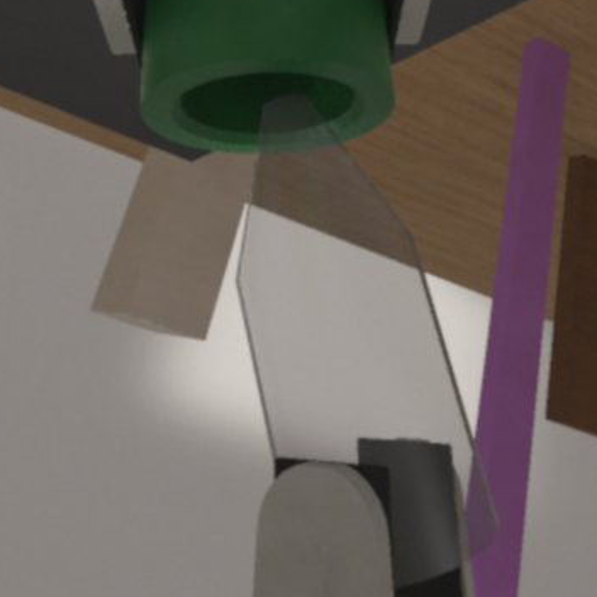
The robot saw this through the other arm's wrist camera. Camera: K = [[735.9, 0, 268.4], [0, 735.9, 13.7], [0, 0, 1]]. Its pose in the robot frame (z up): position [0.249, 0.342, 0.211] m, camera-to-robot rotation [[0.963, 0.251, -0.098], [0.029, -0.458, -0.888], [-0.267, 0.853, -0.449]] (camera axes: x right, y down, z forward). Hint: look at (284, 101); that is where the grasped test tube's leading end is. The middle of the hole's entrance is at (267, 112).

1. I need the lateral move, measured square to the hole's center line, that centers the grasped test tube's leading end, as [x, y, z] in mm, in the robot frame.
[-2.4, -7.5, 1.0]
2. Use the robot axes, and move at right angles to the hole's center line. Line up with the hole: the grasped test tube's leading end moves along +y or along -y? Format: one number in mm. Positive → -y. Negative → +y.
7
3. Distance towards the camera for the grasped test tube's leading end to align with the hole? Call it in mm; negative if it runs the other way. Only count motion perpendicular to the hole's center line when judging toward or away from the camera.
-7
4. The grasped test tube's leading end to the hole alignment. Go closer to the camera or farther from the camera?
farther
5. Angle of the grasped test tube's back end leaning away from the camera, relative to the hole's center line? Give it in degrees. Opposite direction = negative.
9
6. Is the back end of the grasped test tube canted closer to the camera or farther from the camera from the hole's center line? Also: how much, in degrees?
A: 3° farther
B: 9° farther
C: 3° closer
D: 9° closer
B
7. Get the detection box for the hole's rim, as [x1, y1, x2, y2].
[180, 76, 355, 142]
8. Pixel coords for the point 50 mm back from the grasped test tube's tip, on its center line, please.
(367, 427)
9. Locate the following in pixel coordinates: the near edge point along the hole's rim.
(265, 76)
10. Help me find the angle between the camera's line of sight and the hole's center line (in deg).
68°
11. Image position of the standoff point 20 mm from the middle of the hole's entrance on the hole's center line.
(271, 226)
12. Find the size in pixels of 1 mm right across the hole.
5.6
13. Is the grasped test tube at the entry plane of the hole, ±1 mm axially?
yes
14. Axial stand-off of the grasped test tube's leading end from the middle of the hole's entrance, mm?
1 mm
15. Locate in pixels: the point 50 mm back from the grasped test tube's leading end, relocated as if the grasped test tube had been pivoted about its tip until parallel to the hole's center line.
(300, 443)
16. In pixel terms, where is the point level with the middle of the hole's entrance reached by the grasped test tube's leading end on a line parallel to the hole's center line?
(284, 96)
